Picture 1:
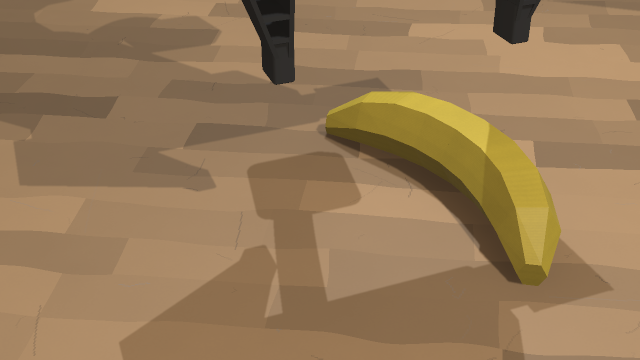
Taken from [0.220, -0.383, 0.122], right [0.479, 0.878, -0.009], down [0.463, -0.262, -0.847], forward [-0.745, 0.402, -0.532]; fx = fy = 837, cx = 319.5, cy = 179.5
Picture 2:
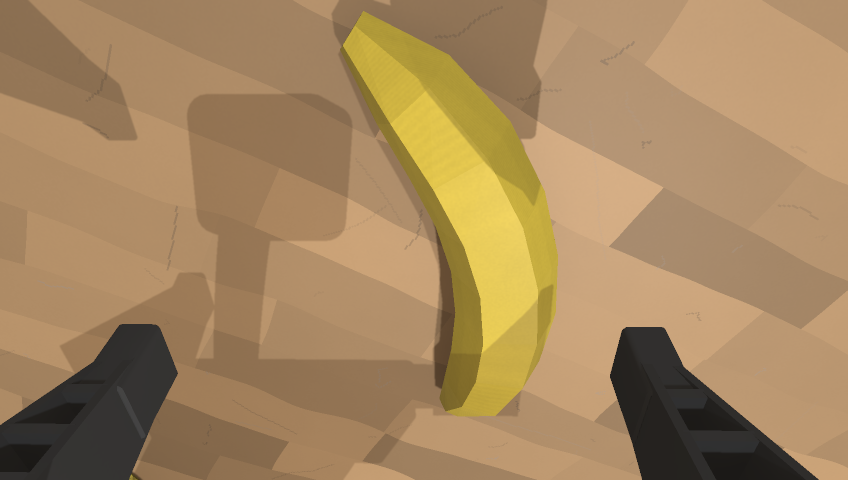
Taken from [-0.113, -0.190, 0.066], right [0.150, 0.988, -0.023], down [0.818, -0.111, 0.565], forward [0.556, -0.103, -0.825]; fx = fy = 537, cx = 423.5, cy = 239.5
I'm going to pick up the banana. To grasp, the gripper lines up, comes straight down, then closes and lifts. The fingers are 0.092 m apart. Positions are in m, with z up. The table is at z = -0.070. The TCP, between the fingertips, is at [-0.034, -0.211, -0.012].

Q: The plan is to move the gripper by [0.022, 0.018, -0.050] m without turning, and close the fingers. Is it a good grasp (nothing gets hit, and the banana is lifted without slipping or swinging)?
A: Yes

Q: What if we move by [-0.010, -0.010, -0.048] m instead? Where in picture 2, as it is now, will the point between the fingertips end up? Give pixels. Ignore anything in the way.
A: [361, 199]

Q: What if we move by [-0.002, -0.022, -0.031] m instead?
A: [314, 264]
